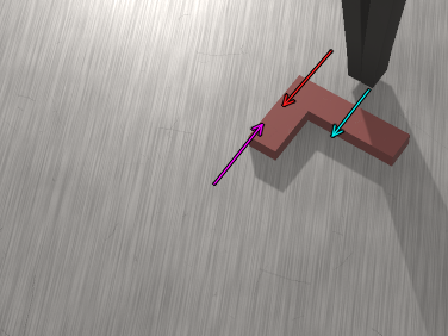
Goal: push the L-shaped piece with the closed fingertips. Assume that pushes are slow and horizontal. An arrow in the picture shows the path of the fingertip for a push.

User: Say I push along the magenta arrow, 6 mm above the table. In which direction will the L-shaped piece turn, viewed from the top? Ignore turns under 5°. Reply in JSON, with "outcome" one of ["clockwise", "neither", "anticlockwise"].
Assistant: {"outcome": "clockwise"}
